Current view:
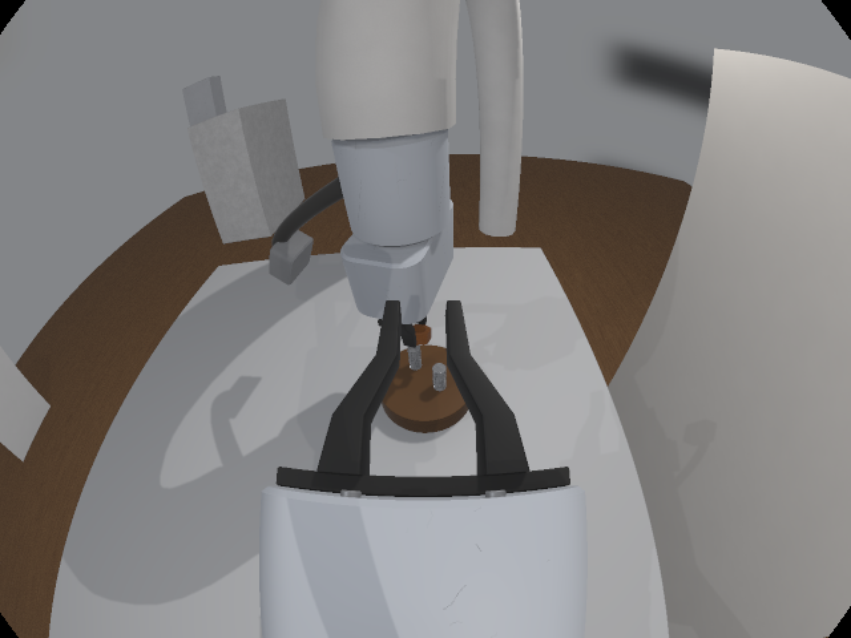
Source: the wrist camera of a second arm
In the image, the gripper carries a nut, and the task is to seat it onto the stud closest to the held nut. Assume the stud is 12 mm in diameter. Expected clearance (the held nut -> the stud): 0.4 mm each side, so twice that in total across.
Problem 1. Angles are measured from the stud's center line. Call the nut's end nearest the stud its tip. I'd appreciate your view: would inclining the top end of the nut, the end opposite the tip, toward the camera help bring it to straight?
Yes
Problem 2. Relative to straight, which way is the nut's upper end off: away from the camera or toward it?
Its upper end is off away from the camera.
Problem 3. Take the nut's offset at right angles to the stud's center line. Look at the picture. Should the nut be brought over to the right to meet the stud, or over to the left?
left
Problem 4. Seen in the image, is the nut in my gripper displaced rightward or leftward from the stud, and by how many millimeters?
Rightward, 5.4 mm
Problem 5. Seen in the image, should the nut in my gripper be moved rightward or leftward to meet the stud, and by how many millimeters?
Leftward, 5.4 mm
